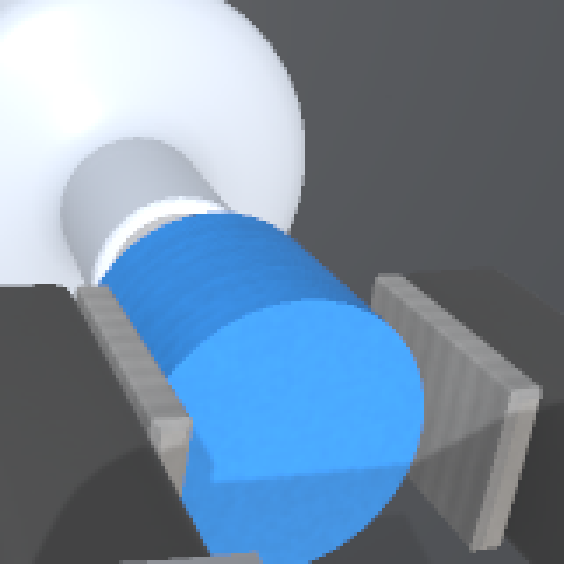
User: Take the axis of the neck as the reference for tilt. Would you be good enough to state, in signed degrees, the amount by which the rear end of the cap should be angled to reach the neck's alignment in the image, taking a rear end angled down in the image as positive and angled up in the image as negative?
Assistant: +2.9°
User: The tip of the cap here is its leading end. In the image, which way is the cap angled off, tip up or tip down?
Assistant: Tip down
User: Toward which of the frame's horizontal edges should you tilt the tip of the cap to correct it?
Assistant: Toward the top edge
